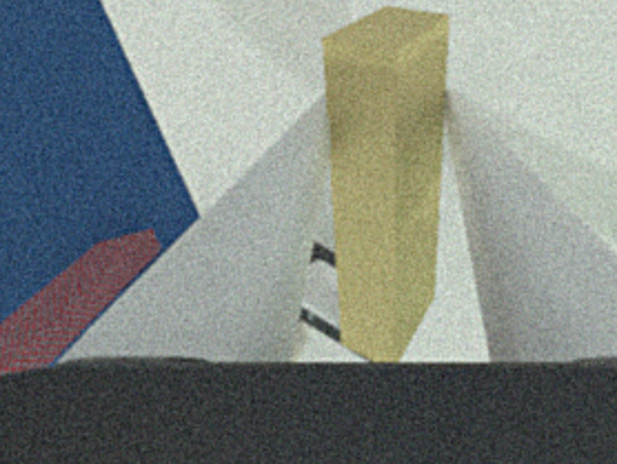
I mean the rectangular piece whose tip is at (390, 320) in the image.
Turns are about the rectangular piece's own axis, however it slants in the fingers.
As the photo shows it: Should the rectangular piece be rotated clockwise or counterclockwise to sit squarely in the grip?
counterclockwise

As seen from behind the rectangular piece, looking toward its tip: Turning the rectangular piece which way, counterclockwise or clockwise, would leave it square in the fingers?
counterclockwise
